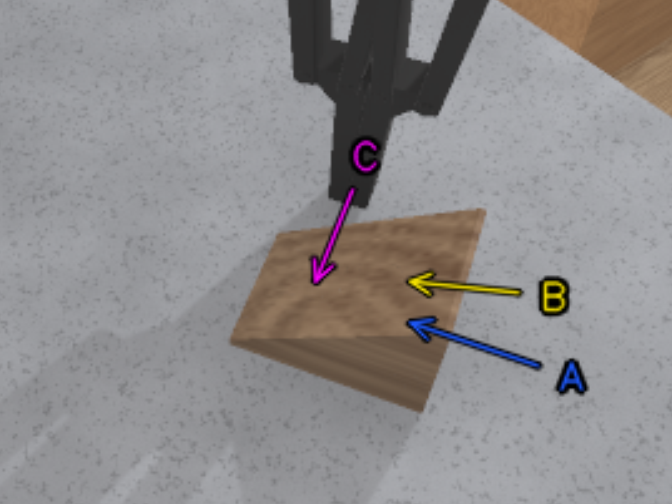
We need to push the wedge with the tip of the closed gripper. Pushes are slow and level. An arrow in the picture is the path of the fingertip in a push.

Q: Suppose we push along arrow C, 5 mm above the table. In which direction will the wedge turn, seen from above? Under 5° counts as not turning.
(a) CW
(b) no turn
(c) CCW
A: c
